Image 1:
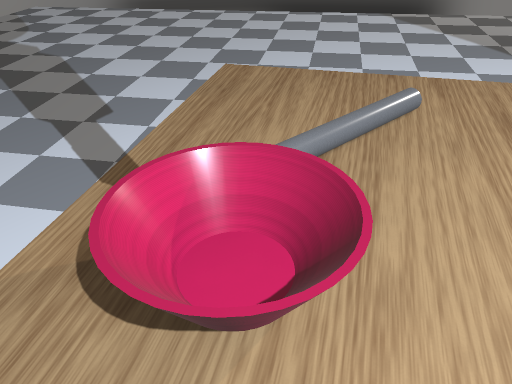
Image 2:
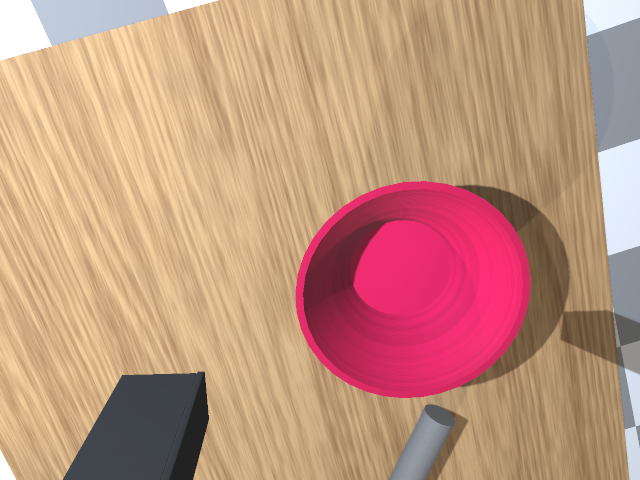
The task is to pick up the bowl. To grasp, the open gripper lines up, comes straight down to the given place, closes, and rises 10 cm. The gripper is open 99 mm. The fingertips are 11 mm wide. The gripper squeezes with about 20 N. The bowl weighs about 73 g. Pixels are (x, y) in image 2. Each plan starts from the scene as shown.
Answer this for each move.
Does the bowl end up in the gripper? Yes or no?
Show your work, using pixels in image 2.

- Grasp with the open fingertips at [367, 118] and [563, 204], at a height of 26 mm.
Way in: clear.
Between the pads: nothing. They close 5 mm to the side of it.
Answer: No

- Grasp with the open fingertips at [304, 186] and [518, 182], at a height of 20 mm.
Way in: clear.
The fingers overlap it by 19 mm from their tips.
They only catch its edge, so the first finger pushes it aside.
Answer: No
